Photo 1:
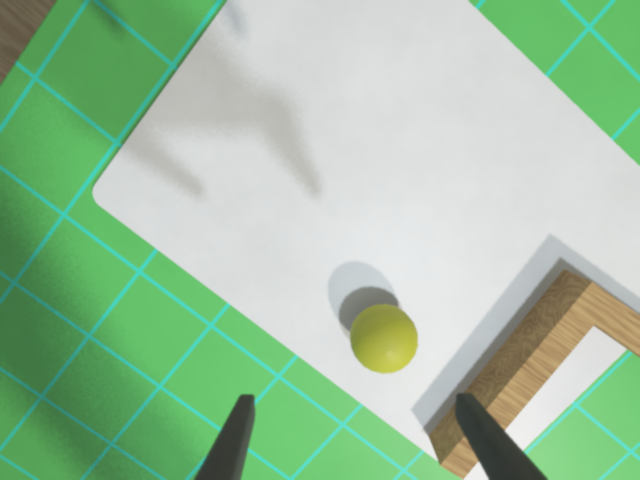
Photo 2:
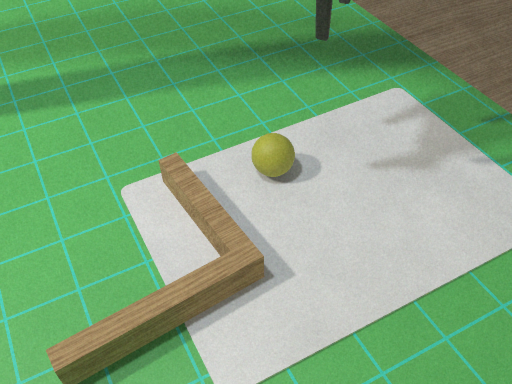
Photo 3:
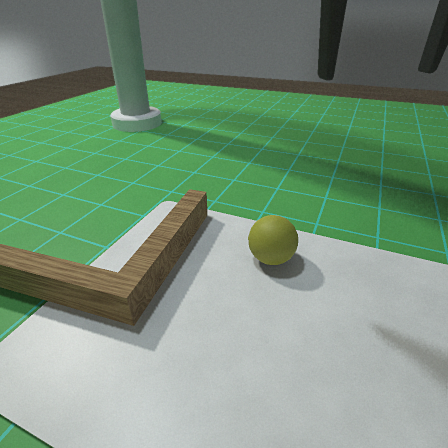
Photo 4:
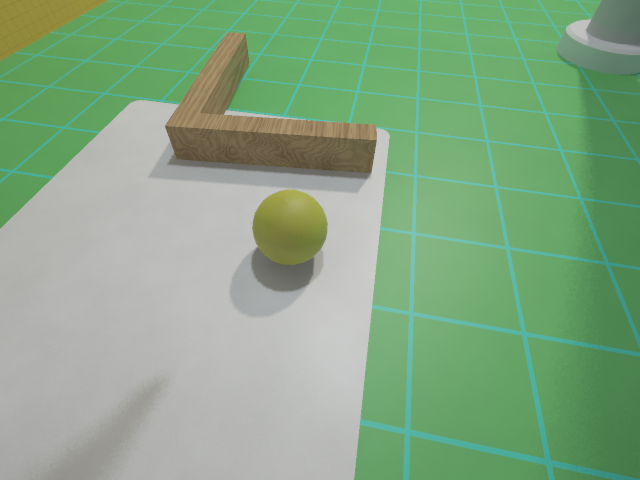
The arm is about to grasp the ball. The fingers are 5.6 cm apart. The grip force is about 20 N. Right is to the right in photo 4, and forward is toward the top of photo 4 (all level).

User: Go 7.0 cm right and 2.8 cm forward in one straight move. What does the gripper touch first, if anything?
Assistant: Nothing
